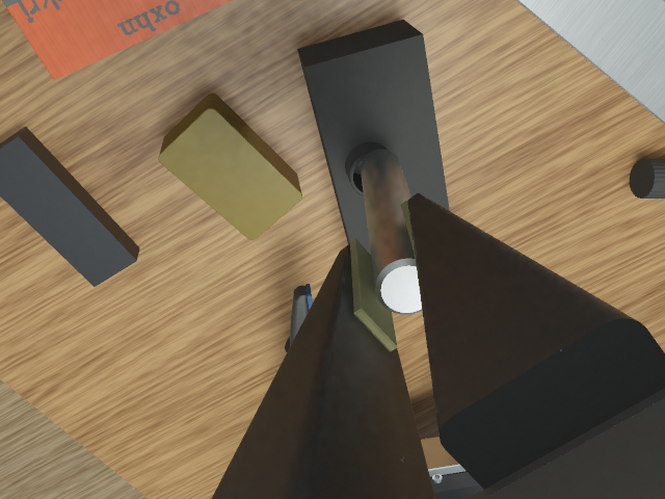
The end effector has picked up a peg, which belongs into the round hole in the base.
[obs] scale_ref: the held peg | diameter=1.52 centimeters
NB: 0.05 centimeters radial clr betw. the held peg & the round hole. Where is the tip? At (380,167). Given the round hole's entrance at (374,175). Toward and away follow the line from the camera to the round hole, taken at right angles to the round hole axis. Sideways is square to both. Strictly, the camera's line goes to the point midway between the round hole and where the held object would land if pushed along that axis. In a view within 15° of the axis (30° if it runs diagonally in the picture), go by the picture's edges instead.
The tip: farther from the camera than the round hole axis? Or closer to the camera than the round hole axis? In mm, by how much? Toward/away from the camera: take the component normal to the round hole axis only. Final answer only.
2.2 mm closer

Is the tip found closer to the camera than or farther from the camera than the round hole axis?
Closer

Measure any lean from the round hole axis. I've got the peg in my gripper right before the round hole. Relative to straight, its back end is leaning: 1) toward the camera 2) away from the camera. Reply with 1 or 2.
1

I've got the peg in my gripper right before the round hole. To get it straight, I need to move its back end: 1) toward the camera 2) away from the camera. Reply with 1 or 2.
2

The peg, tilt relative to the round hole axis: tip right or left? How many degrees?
5° right

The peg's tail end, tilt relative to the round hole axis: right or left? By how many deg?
5° left
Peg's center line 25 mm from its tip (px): (385,190)
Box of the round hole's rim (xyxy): [353, 155, 394, 194]
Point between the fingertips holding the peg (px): (392,238)
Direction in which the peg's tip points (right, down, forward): [0.00, -0.42, 0.91]
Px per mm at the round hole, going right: 2.6
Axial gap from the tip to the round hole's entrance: 1.2 mm
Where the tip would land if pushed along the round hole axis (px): (379,166)
